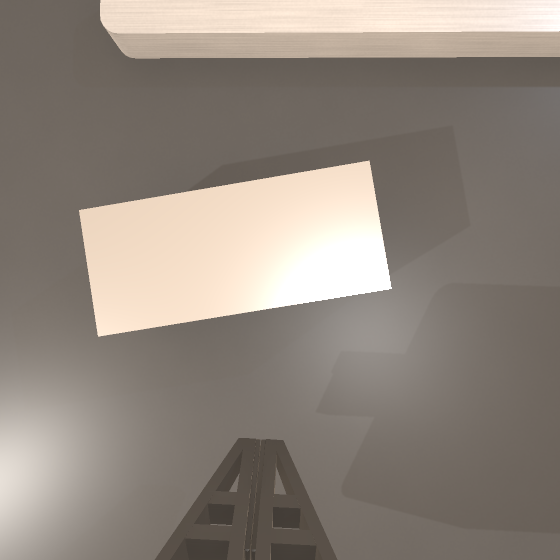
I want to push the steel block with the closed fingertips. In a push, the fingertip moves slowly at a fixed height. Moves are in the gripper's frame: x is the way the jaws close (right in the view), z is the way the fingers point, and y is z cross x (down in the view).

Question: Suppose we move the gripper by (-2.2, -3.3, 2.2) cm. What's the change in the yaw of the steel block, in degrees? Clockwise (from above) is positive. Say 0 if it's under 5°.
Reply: 18

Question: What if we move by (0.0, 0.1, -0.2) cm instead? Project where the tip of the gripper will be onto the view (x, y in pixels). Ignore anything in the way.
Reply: (260, 456)

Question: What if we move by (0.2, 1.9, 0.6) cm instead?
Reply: (269, 468)

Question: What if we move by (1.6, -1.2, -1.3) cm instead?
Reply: (333, 467)

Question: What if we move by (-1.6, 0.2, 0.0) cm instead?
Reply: (198, 447)
